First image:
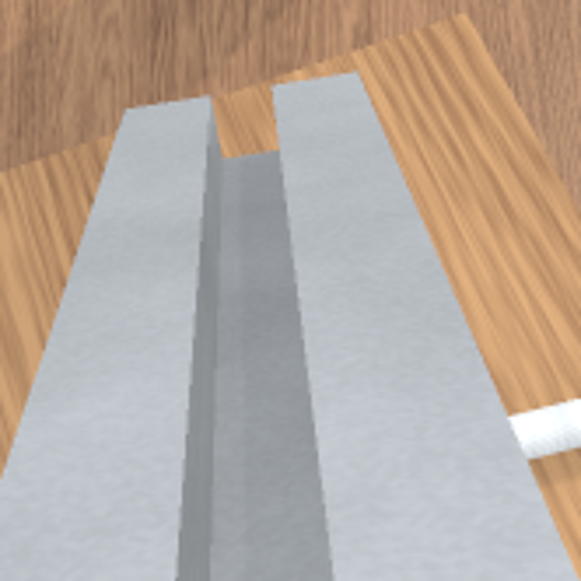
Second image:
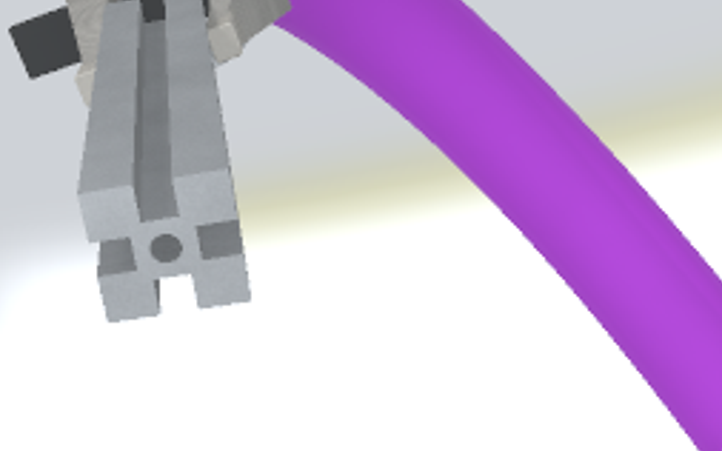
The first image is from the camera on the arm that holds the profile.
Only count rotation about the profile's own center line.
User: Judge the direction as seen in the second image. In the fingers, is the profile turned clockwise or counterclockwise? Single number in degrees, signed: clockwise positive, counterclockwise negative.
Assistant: 10.8
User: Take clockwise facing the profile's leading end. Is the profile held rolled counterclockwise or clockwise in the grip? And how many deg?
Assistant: Clockwise, 10.8 deg
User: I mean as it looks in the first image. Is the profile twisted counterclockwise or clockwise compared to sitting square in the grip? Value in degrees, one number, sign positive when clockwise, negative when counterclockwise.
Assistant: -10.8
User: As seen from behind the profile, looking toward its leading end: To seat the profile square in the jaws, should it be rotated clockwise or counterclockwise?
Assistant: Clockwise
